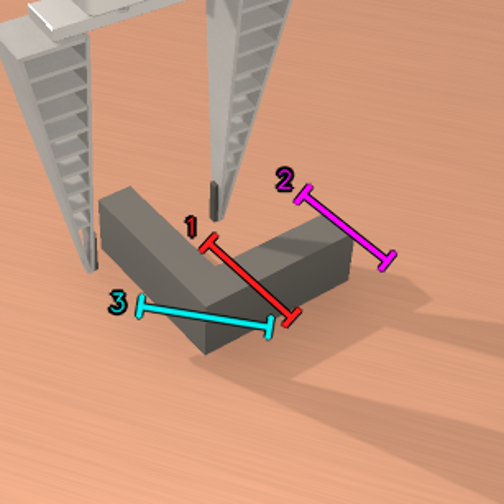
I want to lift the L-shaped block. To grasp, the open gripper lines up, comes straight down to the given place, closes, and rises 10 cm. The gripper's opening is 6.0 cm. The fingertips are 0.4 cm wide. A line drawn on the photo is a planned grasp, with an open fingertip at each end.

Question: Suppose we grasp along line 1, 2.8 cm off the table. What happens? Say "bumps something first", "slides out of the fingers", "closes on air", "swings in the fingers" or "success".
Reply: success
